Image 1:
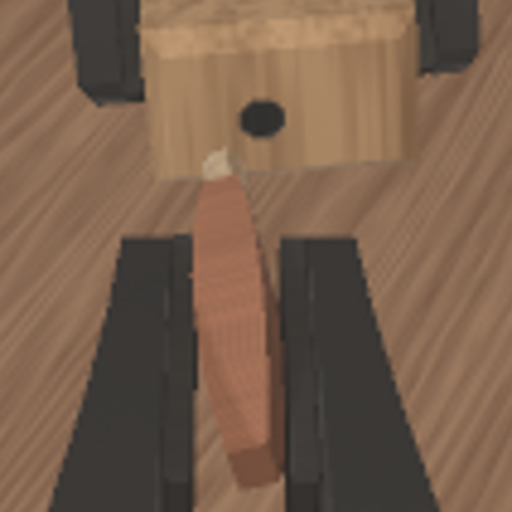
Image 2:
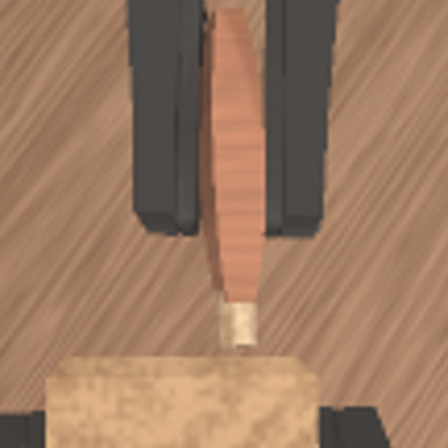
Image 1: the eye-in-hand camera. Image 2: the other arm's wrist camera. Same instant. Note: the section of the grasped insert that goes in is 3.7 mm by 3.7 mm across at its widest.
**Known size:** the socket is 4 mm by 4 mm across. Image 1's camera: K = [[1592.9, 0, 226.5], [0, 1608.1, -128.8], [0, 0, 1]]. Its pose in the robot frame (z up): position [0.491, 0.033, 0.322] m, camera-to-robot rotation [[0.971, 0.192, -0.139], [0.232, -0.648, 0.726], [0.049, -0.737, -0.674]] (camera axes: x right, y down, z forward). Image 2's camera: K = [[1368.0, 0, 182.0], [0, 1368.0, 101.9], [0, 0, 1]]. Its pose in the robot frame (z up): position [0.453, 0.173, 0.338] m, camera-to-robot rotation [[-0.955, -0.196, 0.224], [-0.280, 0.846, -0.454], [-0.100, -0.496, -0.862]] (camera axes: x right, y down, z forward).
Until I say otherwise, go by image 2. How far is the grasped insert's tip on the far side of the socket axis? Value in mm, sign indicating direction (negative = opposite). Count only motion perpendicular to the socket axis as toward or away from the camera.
+4.0
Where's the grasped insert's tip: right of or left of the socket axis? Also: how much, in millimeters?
right, 3.9 mm
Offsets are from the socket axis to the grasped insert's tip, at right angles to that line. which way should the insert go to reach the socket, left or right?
left
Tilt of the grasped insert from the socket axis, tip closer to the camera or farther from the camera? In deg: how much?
closer, 1°
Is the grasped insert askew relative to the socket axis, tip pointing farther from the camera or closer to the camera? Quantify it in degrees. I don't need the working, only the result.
closer, 1°
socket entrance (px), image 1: [262, 119]
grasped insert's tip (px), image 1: [223, 165]
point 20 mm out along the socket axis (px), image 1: [276, 253]
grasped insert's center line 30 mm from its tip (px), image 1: [246, 392]
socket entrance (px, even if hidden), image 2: [201, 359]
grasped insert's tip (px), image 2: [238, 346]
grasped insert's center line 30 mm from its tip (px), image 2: [228, 77]
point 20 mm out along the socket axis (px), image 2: [199, 171]
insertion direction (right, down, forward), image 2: [0.01, 0.98, -0.22]
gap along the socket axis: 1.5 mm
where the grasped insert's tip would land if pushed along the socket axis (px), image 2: [238, 360]
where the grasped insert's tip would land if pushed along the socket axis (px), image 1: [223, 156]
